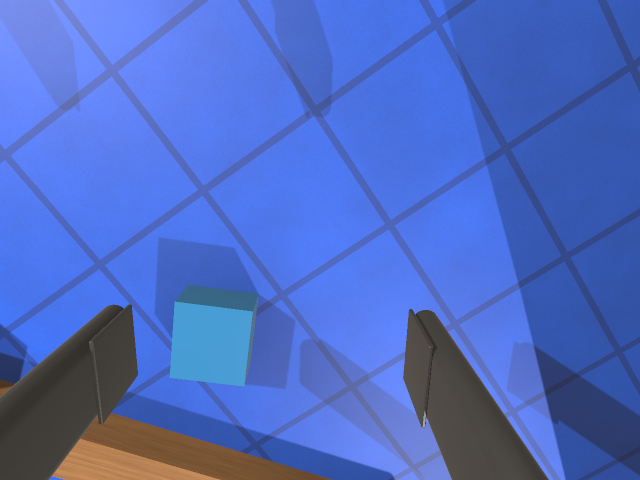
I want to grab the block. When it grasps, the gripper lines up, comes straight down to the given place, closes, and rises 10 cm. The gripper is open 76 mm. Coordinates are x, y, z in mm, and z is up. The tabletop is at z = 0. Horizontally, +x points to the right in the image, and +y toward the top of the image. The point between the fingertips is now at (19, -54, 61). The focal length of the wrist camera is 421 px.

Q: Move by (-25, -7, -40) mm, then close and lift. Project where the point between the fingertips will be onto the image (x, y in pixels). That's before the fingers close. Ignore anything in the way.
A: (214, 309)

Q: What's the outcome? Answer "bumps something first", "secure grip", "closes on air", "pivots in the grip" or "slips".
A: closes on air
